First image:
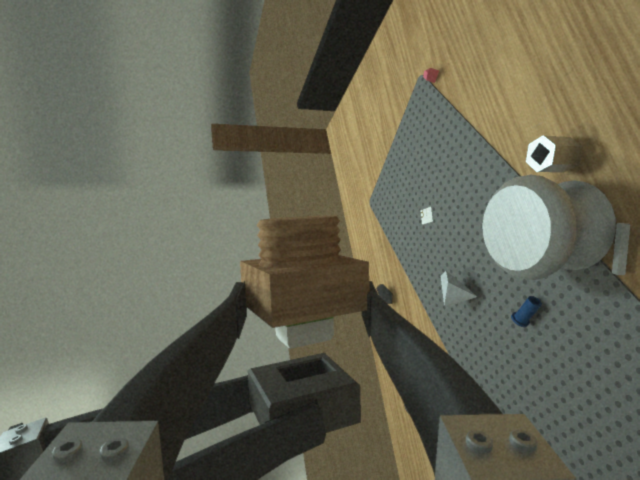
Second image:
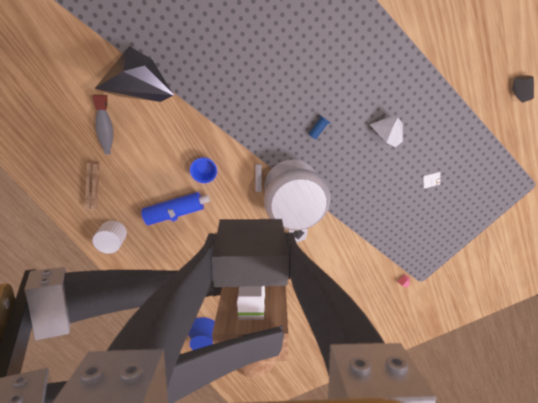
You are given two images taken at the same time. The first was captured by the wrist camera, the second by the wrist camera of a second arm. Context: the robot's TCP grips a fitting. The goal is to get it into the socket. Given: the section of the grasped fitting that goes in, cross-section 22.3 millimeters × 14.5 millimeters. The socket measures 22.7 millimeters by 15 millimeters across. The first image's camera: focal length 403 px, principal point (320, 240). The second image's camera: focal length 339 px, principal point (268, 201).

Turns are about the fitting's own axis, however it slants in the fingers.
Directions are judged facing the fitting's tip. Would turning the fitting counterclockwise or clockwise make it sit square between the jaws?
counterclockwise
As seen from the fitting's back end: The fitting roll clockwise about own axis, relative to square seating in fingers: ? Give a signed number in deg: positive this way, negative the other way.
-24
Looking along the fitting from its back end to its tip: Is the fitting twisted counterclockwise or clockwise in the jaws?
counterclockwise
